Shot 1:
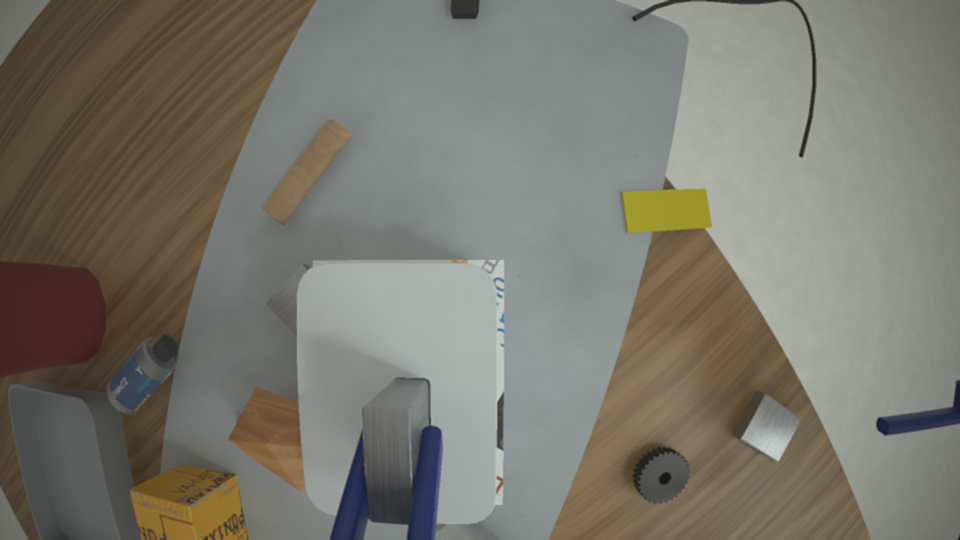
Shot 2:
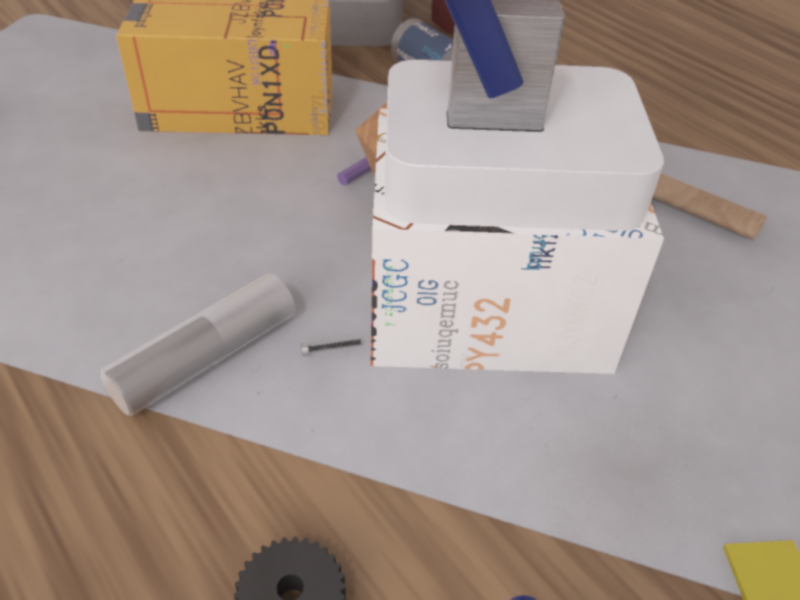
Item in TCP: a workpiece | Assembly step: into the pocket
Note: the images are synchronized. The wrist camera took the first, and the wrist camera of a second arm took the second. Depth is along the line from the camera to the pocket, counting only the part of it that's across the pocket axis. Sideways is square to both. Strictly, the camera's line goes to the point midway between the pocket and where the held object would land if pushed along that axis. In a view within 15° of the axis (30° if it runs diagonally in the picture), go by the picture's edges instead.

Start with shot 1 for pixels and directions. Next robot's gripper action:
It's lined up and straight, so push it straight in.
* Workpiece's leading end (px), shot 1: (411, 426)
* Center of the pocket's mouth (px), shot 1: (412, 426)
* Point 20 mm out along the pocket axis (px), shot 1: (402, 442)
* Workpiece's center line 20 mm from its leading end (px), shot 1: (401, 443)
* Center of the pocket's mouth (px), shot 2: (494, 120)
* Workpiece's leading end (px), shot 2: (494, 119)
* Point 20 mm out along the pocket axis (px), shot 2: (501, 70)
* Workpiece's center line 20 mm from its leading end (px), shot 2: (501, 69)
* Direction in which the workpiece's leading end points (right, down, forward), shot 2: [-0.03, 0.70, 0.72]
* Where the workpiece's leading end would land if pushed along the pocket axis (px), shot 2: (494, 120)
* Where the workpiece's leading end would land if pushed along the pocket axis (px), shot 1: (411, 426)
